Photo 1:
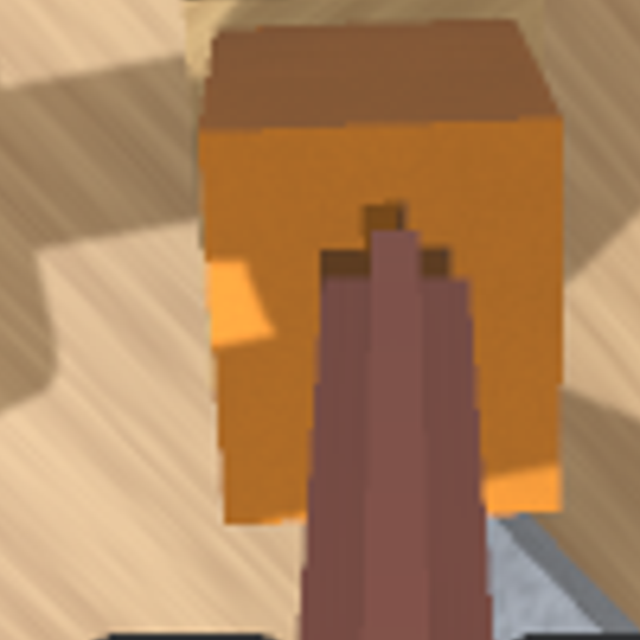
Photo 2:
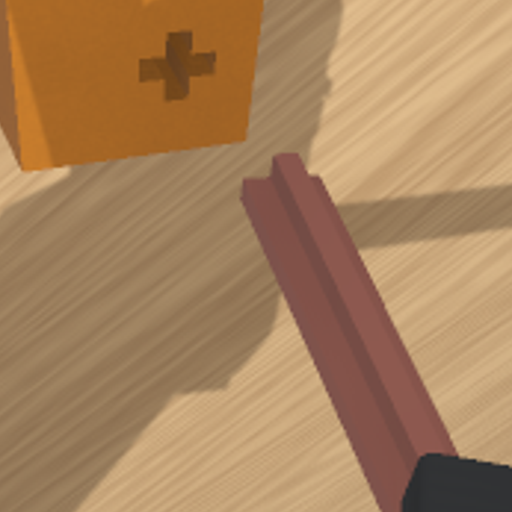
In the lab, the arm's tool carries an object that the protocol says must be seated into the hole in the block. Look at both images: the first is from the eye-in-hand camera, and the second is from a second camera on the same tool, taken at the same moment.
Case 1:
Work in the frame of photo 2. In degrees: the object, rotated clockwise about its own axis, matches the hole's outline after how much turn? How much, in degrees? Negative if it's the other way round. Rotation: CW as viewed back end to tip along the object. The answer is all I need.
-2
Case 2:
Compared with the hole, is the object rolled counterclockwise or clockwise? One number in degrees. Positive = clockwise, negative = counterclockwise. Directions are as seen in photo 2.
2
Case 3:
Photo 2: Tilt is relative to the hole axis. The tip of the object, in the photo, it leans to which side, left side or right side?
right
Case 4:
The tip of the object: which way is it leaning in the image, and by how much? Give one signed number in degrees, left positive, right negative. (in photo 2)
-4°
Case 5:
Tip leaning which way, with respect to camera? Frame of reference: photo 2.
Away from the camera.
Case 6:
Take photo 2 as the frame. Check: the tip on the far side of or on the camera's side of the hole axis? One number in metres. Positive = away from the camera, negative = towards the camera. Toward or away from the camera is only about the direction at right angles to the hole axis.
0.002
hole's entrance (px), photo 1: [386, 269]
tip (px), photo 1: [395, 301]
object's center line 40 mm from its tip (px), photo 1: [395, 575]
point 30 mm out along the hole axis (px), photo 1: [401, 388]
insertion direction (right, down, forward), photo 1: [-0.04, -0.48, 0.88]
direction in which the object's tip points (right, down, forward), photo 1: [0.00, -0.56, 0.83]
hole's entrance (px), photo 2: [177, 66]
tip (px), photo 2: [280, 186]
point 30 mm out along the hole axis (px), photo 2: [270, 228]
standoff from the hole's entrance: 0.024 m
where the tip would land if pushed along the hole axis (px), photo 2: [208, 63]
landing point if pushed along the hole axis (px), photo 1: [384, 216]
